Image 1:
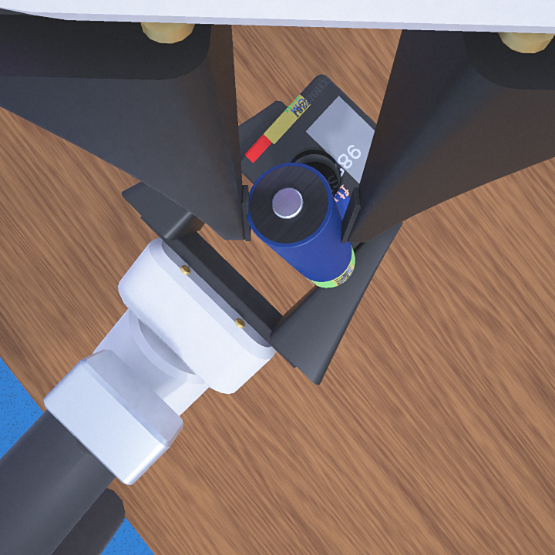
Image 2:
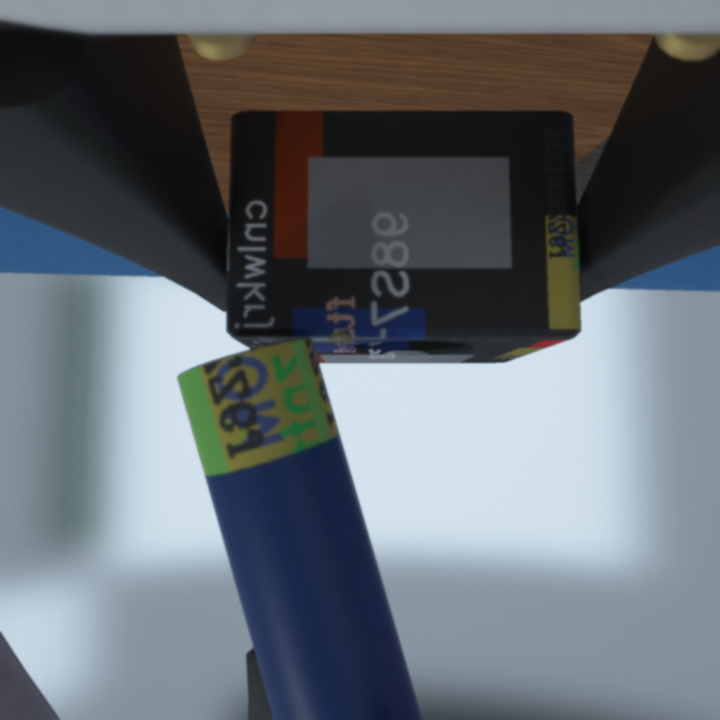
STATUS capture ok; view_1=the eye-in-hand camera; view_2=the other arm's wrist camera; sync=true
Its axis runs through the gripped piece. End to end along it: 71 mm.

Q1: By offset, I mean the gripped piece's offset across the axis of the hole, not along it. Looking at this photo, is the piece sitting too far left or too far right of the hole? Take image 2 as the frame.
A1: It's sitting too far left.

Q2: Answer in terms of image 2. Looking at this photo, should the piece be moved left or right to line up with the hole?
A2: It should be moved right.

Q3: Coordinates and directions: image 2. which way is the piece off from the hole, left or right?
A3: left

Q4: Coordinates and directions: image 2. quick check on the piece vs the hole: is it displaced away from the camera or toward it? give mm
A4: toward the camera, 17.9 mm

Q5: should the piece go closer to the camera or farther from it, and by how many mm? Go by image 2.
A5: farther from the camera, 17.9 mm

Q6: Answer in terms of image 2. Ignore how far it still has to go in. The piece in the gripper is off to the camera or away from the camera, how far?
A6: To the camera, 17.9 mm.

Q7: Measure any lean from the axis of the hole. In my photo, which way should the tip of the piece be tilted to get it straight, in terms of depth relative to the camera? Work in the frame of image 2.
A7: Away from the camera

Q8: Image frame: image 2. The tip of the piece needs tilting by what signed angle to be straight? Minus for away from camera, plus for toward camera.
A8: -3°

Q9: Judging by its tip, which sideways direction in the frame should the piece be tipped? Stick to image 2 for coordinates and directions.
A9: Right

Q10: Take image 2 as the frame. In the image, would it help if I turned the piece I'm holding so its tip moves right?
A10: Yes
